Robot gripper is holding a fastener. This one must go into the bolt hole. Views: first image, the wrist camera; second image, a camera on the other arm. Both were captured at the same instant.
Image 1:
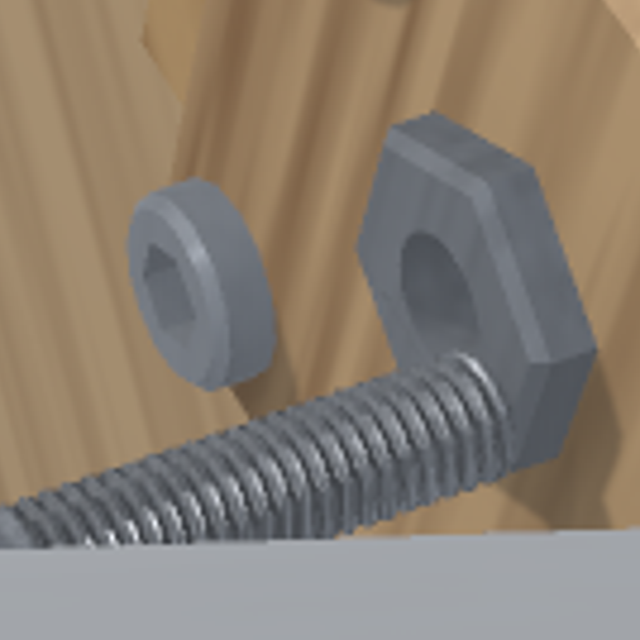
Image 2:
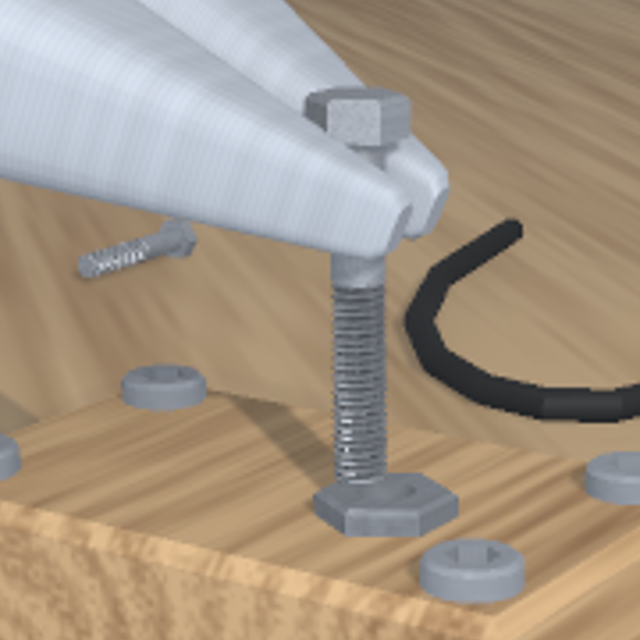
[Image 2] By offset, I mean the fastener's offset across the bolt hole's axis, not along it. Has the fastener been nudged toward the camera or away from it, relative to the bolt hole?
Away from it

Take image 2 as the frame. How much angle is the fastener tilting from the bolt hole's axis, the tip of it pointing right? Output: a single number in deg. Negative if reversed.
0.0
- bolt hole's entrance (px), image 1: (439, 303)
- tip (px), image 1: (479, 414)
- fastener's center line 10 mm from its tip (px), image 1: (163, 524)
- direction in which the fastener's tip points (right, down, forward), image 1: [0.92, -0.30, 0.27]
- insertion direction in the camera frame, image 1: [0.92, -0.30, 0.27]
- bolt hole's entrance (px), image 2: (386, 490)
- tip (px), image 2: (360, 476)
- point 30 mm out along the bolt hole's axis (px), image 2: (384, 59)
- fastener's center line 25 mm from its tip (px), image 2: (357, 126)
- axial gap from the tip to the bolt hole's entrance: 0.2 mm
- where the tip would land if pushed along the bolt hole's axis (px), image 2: (360, 478)
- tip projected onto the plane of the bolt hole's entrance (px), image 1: (484, 412)
